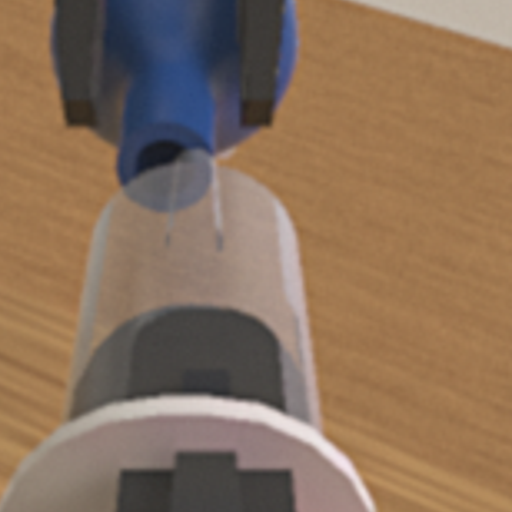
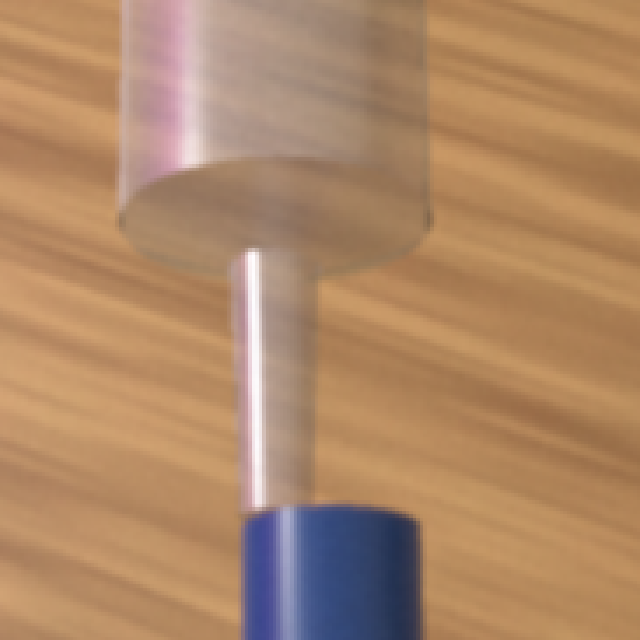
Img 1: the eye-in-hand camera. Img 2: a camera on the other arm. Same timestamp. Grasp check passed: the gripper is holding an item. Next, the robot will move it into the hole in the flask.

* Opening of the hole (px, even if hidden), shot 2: (331, 529)
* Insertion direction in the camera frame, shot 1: [0.00, -0.26, 0.96]
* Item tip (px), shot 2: (276, 516)
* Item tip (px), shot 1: (195, 167)
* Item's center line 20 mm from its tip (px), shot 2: (275, 229)
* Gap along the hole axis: 0.7 mm
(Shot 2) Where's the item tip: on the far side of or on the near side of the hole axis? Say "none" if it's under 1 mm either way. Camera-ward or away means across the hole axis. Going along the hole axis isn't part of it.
none
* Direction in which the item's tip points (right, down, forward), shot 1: [0.00, -0.26, 0.96]
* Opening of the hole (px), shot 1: (165, 167)
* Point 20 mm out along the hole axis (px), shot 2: (328, 242)
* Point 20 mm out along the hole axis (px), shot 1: (159, 255)
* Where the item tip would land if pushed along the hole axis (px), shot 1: (195, 164)
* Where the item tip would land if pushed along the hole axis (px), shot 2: (276, 527)
